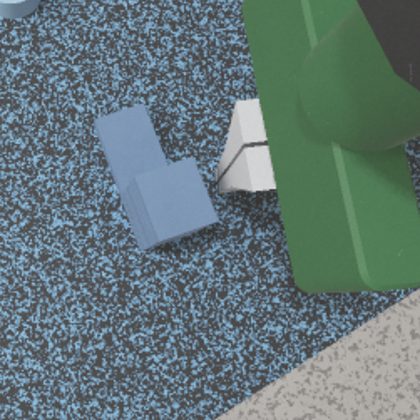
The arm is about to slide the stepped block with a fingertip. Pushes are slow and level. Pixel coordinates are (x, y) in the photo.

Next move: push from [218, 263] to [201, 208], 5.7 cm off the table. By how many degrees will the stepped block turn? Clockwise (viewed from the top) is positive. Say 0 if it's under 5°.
-8
